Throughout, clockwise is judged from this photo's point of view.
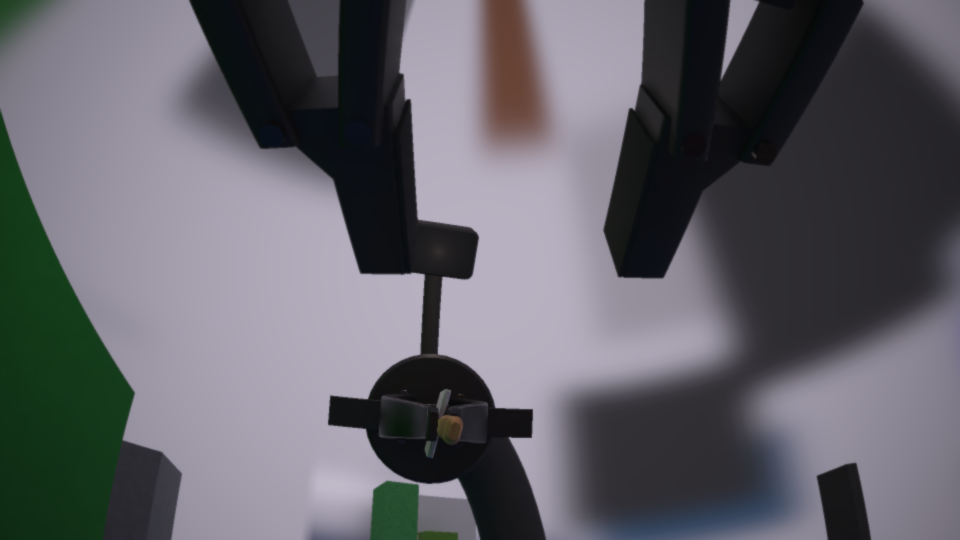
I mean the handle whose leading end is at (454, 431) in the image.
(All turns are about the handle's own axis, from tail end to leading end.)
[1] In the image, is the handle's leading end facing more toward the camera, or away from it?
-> Toward
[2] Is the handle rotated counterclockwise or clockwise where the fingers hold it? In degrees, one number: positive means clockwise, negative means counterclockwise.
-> +12
